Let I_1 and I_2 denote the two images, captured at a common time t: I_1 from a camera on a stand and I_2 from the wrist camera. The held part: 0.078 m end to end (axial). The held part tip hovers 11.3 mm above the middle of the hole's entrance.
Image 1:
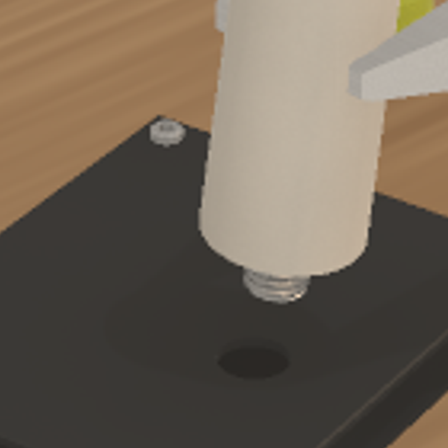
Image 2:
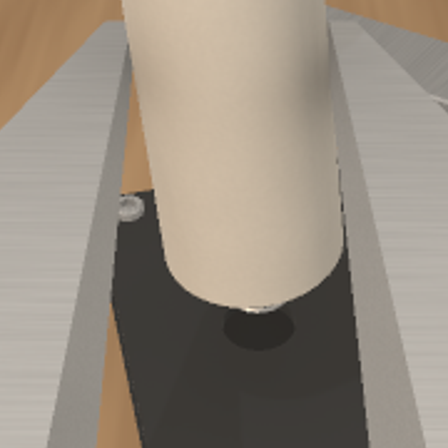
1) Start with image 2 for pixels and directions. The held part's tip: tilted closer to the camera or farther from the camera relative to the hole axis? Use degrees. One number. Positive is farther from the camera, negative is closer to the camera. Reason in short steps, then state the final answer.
Tip at (259, 289)
30 mm back along its center line: (240, 131)
If it were straight, that would be at (255, 121)
The difference has a component of 8.9 px closer to the camera
At about 4.3 px/mm, that's 8.9 / 4.3 = 2.1 mm
Its top leans asin(2.1 / 30) = 4° that way, so its tip points farther from the camera
Answer: +4
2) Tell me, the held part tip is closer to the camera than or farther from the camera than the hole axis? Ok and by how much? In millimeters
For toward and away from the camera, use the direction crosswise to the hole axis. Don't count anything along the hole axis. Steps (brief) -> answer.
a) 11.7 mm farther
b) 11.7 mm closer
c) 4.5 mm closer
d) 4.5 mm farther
Image 2: tip at (259, 289), hole at (259, 323)
Image 1: tip at (275, 285), hole at (254, 358)
Let g be the gap along the axis, d the offset away from image 2's camera, and s the offset to the right in image 2
s ≈ 0.2 mm
In image 2 it looks 4.9 mm out along the axis: 0.71 g + 0.7 d = 4.9
In image 1 it looks 11.2 mm out along the axis: 0.83 g - 0.39 d + 0.41 s = 11.2
Solving: g = 11.3 mm, d = -4.5 mm
Answer: c
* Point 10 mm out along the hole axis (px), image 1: (254, 304)
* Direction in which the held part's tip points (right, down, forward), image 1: [-0.11, 0.79, 0.60]
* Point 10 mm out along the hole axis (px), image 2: (257, 275)
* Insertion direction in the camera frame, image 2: [0.04, 0.85, 0.53]
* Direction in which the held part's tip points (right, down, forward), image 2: [0.10, 0.80, 0.59]
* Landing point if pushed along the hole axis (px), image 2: (261, 344)
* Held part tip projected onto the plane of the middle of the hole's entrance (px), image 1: (274, 346)
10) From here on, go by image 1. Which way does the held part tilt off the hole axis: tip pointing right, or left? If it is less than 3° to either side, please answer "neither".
Left
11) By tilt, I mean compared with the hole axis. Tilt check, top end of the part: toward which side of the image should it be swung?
Left
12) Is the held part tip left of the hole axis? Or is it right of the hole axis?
Right
